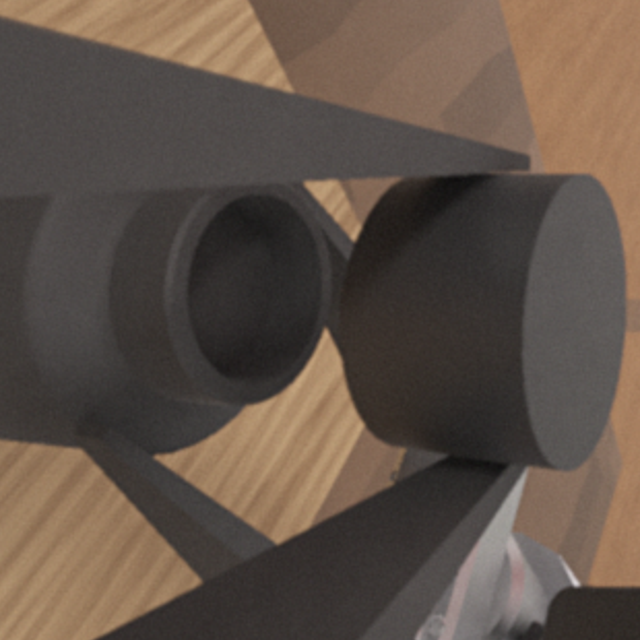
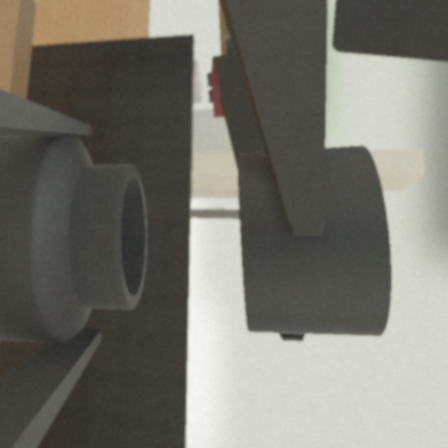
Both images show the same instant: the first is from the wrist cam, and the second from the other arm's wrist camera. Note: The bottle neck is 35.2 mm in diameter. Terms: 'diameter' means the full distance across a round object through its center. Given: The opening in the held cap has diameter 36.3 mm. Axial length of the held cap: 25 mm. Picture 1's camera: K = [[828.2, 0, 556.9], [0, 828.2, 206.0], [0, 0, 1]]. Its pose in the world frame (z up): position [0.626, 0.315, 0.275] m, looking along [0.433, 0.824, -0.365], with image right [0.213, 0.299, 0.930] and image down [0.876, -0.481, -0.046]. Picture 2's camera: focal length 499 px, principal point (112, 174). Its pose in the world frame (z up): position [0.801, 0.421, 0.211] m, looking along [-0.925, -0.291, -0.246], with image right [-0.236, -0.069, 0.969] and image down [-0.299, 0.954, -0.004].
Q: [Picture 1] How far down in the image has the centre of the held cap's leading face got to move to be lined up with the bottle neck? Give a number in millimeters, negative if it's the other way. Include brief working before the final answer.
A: Leading end at (421, 308), bottle neck at (261, 288)
Gap along the axis ≈ 25.8 mm
Pushed straight on, it lands at (279, 305)
Its miss has a component of 17.4 px down in the image
Scale that way ≈ 6.52 px/mm
Offset = 17.4 / 6.52 = 2.7 mm
=> -2.7
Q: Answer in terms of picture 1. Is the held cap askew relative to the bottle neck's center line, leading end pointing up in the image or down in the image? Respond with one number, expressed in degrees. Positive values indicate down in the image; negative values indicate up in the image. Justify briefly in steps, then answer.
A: Leading end at (421, 308)
20 mm back along its center line: (548, 317)
If it were straight, that would be at (548, 310)
The difference has a component of 6.3 px down in the image
At about 7.43 px/mm, that's 6.3 / 7.43 = 0.8 mm
Its tail end leans asin(0.8 / 20) = 2° that way, so its leading end points up in the image
=> -2
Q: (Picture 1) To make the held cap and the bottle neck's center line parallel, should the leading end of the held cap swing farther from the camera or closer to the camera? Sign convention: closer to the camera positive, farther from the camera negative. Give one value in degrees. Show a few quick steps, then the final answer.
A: If it were straight, the held cap would be seen about 59° from end-on
It's seen about 59° from end-on
Its tail end leans 59 - 59 = 0°
=> 0
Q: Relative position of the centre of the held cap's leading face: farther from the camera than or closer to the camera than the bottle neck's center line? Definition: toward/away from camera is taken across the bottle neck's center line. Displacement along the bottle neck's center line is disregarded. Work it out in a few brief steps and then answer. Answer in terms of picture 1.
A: Picture 1: leading end at (421, 308), bottle neck at (261, 288)
Picture 2: leading end at (243, 240), bottle neck at (134, 235)
Let g be the gap along the axis, d the offset away from picture 1's camera, and s the offset downward in picture 1
s ≈ 2.7 mm
In picture 1 it looks 21.9 mm out along the axis: 0.75 g + 0.67 d - 0.01 s = 21.9
In picture 2 it looks 24.2 mm out along the axis: 0.98 g - 0.15 d - 0.14 s = 24.2
Solving: g = 25.7 mm, d = 4.0 mm
=> Farther
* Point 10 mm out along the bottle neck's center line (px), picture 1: (315, 288)
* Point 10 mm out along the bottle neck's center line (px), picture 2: (175, 236)
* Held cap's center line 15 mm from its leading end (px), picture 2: (315, 239)
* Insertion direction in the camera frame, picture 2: [-0.97, 0.03, 0.25]
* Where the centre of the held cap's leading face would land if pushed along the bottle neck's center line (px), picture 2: (130, 239)
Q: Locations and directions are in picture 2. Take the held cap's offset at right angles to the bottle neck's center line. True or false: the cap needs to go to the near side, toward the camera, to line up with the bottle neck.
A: False
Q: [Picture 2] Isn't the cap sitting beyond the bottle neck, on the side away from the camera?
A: No
